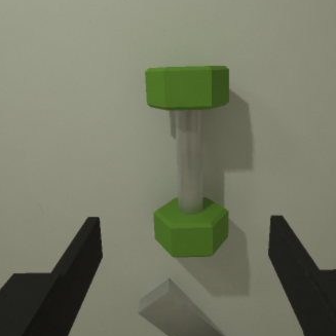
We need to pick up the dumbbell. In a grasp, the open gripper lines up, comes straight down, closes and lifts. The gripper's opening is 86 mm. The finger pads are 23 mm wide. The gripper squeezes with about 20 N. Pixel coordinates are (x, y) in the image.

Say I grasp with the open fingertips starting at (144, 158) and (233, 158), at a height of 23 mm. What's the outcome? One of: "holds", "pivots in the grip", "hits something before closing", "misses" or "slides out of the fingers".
holds
